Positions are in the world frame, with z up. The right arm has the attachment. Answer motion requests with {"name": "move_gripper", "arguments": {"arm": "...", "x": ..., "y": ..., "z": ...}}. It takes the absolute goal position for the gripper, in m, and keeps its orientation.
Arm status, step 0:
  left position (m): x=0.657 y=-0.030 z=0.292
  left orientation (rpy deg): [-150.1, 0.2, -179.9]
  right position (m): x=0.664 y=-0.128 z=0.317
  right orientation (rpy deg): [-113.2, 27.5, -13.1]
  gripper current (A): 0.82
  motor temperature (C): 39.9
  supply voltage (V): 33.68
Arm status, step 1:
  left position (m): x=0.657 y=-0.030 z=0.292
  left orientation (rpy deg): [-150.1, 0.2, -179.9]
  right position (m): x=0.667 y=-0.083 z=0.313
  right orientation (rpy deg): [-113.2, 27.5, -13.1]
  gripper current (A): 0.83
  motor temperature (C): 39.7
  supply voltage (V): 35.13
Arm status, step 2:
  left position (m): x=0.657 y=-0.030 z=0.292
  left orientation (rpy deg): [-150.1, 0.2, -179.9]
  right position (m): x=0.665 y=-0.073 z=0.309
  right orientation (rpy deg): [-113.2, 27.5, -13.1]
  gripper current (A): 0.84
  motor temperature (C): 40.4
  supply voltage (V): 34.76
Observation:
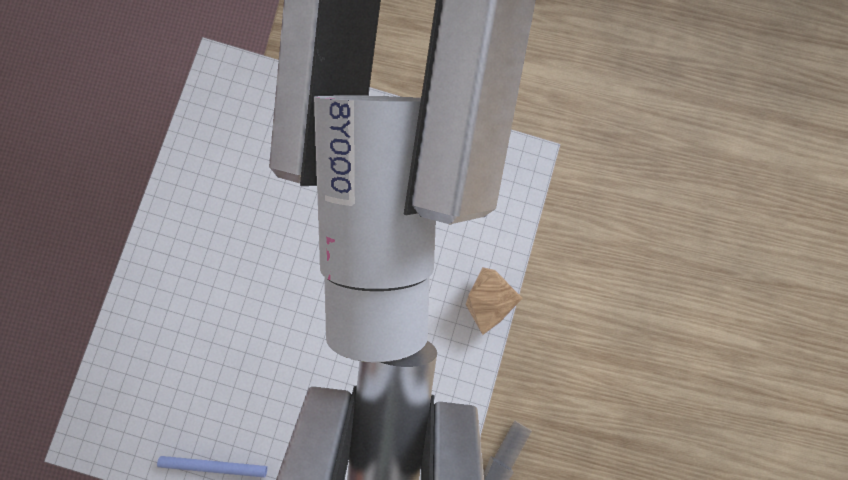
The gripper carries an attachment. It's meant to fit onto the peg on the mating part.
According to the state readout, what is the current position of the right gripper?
x=0.665 y=-0.073 z=0.309
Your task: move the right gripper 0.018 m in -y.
{"name": "move_gripper", "arguments": {"arm": "right", "x": 0.665, "y": -0.091, "z": 0.309}}
